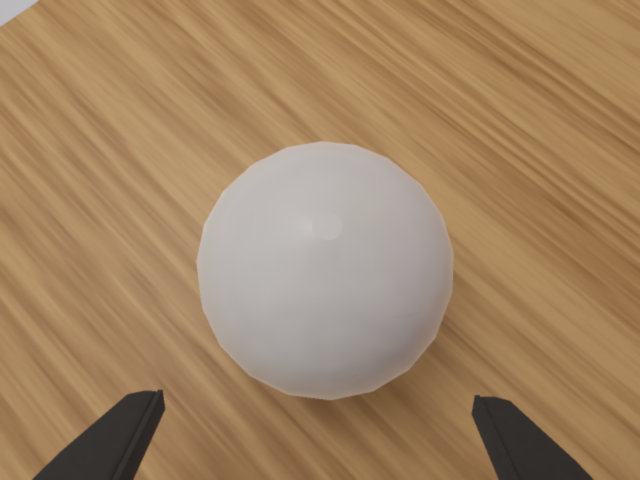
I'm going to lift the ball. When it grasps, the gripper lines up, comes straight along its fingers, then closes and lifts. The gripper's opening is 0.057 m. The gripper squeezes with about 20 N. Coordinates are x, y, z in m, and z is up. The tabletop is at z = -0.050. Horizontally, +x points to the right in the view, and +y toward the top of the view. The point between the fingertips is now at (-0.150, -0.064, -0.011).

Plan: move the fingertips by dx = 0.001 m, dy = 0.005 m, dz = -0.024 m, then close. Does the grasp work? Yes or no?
No
